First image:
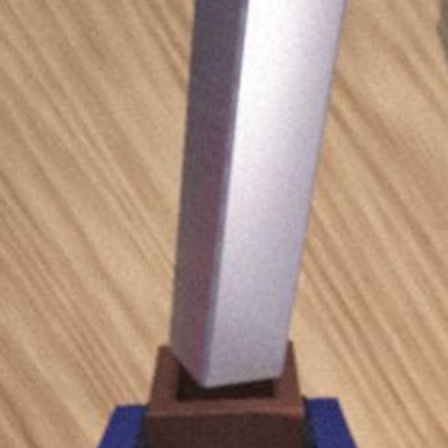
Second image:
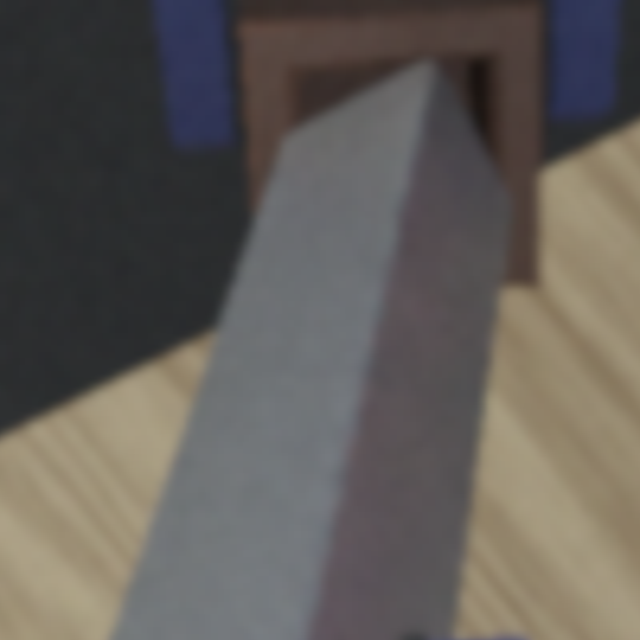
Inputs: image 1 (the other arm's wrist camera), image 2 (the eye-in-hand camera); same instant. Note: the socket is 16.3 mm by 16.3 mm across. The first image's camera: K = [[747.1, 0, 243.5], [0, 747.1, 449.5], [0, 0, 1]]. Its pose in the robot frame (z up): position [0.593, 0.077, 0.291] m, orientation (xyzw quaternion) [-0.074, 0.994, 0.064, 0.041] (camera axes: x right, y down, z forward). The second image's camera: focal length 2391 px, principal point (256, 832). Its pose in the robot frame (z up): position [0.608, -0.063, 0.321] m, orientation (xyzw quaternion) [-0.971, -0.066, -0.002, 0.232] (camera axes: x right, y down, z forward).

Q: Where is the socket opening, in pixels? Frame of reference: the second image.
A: (396, 162)

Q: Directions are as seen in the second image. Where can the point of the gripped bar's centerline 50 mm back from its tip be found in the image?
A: (334, 445)

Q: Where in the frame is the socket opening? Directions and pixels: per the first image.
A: (225, 373)

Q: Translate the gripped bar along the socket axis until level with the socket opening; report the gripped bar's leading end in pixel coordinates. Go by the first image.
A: (225, 373)

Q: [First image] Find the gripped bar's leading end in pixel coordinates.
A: (224, 360)

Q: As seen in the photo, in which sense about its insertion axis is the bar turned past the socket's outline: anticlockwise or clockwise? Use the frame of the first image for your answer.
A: anticlockwise

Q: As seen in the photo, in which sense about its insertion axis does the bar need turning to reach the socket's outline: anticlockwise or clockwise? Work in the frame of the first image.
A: clockwise

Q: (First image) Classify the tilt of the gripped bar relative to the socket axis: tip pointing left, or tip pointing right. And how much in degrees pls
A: left, 9°

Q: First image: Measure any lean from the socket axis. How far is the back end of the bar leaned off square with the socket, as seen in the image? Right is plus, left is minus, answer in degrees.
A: 9°

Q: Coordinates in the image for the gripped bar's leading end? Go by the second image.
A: (398, 174)

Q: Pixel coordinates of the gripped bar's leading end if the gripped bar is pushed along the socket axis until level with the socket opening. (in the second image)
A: (396, 163)

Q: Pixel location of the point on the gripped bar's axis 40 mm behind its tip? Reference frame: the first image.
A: (255, 105)

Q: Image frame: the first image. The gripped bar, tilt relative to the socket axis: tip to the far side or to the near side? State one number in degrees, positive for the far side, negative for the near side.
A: 1

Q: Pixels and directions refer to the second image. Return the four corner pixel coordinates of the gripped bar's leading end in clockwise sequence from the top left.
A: (279, 139), (434, 55), (517, 210), (364, 286)

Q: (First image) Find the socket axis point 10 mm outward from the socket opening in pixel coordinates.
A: (222, 319)
